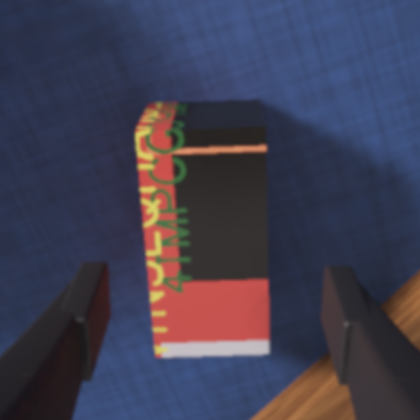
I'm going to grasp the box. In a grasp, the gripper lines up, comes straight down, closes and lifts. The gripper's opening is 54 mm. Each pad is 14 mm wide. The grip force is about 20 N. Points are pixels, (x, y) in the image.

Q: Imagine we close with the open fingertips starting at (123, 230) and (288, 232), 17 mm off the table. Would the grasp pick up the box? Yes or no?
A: Yes
